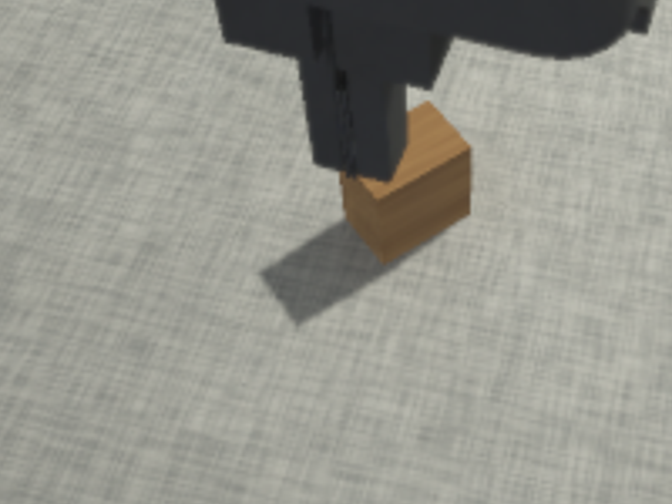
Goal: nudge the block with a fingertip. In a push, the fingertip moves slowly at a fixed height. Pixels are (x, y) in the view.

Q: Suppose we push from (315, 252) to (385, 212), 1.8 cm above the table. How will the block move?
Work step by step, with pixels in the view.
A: In the view, it goes mostly right.
The center of mass is at (406, 183).
The push's line passes below the center of mass.
Pushing right, below the center of mass, turns it counterclockwise.
Answer: It slides, and turns counterclockwise by about 25° (seen from above).
